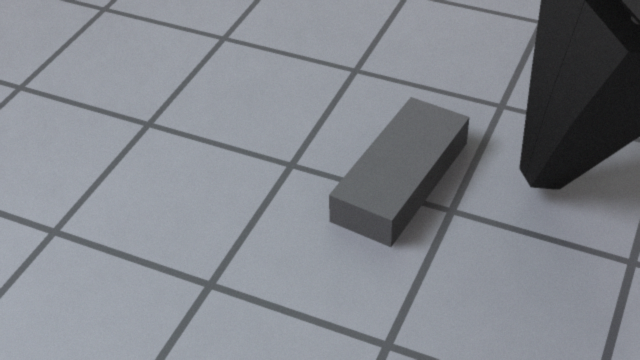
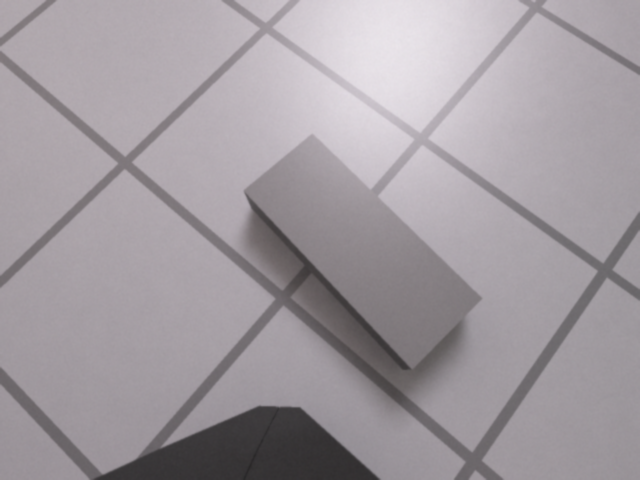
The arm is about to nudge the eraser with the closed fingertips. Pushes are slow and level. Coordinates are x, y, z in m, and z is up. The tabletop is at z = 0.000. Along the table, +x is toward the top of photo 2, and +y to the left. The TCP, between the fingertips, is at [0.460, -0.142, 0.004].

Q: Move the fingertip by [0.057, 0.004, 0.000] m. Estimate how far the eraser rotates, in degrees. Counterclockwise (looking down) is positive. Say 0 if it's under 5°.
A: -18
